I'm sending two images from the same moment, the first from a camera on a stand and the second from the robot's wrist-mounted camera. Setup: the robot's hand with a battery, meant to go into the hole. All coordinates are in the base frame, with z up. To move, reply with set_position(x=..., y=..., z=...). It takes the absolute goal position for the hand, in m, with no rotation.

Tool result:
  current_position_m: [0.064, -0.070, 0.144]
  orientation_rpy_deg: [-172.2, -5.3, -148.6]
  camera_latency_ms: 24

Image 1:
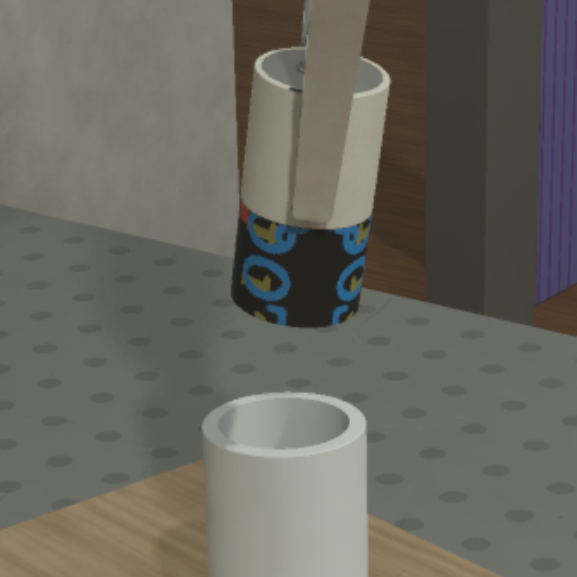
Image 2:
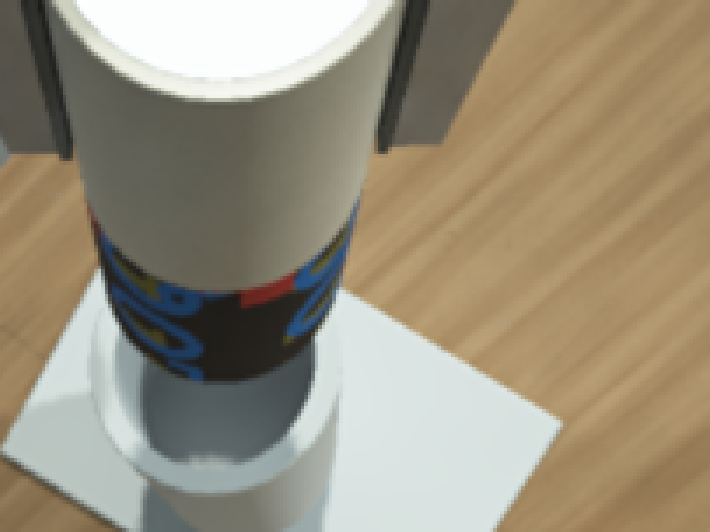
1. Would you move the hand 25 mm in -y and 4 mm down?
set_position(x=0.064, y=-0.095, z=0.140)
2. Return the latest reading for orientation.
[-172.2, -5.3, -148.6]
